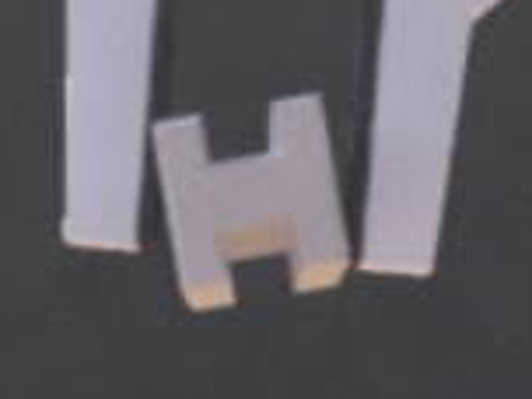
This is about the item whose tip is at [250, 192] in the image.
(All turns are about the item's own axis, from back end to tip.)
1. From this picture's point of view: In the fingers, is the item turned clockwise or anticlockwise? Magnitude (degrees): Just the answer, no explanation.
Anticlockwise, 15.0 degrees
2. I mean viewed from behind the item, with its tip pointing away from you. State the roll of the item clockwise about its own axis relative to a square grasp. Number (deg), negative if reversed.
15.0
